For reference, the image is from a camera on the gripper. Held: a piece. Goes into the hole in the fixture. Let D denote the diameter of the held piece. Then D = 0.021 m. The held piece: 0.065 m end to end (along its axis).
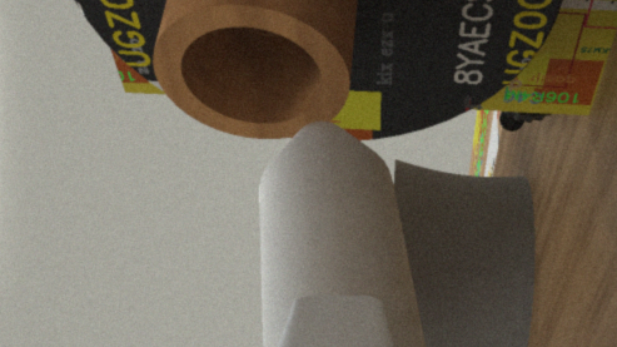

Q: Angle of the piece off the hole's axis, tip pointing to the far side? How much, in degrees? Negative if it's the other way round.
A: 16
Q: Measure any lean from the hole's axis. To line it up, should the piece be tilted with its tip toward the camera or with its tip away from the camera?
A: Tilt it 16° with its tip toward the camera.
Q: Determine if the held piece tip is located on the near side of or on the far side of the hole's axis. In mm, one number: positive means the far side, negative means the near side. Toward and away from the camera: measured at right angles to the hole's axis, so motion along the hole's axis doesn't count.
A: 4
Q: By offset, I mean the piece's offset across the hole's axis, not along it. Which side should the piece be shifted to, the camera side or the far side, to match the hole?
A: The camera side, 4 mm.
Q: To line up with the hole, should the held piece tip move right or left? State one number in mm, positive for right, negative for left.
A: -13
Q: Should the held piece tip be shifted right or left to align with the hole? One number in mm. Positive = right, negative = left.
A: -13
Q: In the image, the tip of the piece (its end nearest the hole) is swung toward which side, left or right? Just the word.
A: left
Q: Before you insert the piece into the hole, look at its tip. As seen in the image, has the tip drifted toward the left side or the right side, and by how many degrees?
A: The left side, 7 degrees
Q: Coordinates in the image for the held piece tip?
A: (321, 142)
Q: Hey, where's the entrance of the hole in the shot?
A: (252, 78)
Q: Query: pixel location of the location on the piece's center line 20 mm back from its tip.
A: (330, 222)
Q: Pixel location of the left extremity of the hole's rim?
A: (180, 66)
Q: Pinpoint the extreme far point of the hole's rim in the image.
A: (248, 122)
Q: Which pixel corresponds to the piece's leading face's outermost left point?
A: (294, 140)
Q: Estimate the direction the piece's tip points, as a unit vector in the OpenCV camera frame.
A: [-0.13, -0.67, 0.73]
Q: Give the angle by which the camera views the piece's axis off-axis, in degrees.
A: 37°
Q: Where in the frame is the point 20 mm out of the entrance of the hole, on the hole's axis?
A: (235, 175)
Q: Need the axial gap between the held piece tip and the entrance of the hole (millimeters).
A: 8 mm
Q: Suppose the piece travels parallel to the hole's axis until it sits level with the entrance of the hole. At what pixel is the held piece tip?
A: (325, 104)
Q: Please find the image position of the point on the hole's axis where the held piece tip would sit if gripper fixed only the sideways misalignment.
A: (245, 116)
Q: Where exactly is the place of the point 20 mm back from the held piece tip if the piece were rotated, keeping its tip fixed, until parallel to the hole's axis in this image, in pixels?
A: (309, 244)
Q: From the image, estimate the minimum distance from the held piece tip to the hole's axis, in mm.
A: 13 mm
